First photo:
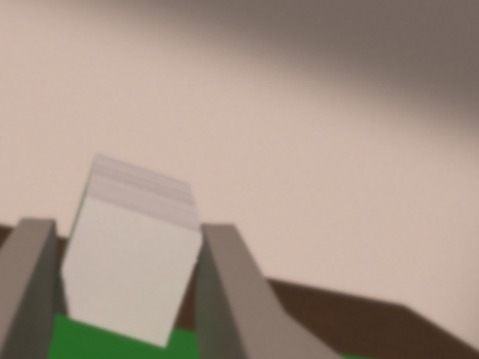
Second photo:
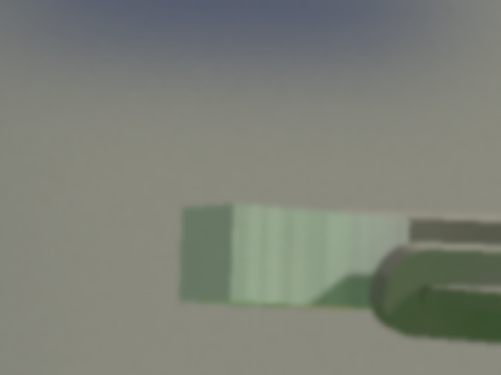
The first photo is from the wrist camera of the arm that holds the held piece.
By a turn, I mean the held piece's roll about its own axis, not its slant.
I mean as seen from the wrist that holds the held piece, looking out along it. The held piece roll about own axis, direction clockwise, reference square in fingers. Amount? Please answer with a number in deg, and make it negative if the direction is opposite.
16

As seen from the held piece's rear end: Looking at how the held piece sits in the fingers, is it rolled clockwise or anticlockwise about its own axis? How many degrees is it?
Clockwise, 16 deg

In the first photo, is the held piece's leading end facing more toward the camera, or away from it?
Away
